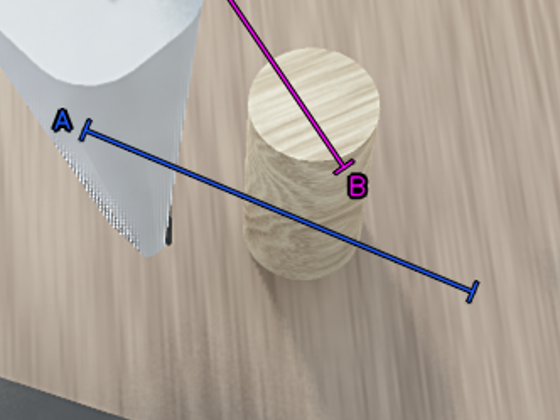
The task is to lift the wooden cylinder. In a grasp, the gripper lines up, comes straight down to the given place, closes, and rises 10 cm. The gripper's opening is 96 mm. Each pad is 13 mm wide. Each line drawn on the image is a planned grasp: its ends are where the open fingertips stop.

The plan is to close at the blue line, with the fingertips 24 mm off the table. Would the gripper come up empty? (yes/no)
no
